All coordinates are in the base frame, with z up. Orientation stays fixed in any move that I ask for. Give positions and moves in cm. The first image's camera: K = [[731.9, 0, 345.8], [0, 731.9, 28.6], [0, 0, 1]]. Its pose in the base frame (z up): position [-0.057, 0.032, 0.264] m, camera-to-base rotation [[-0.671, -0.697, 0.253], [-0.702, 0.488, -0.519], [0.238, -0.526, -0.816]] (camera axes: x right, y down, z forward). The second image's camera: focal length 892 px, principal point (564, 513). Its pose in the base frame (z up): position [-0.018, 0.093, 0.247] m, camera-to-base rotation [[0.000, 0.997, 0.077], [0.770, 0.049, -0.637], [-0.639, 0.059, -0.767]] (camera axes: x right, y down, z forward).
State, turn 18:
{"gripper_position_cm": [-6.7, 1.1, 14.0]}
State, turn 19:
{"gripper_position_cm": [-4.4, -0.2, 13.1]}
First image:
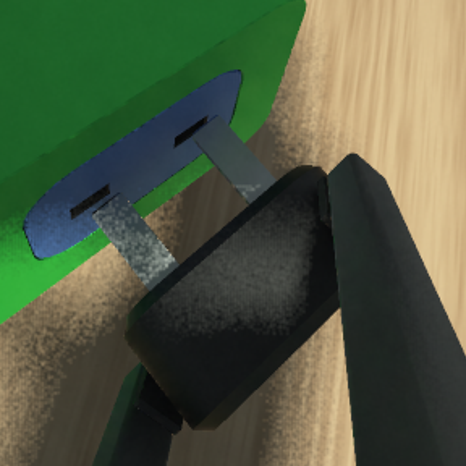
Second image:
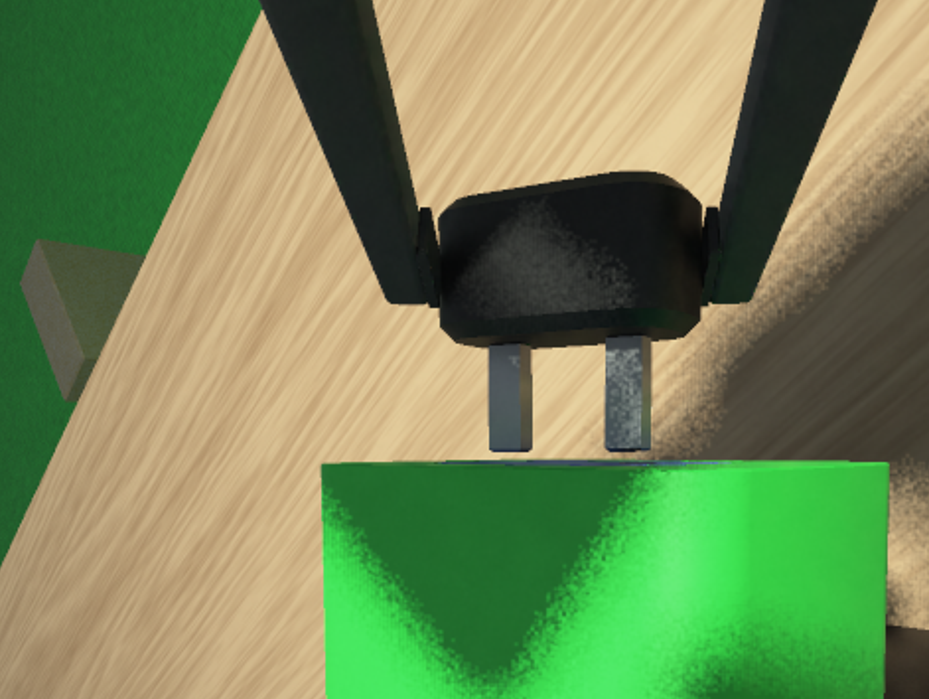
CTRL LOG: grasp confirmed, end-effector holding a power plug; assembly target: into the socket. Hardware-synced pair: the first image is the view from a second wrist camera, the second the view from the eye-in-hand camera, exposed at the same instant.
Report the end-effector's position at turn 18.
[-6.7, 1.1, 14.0]
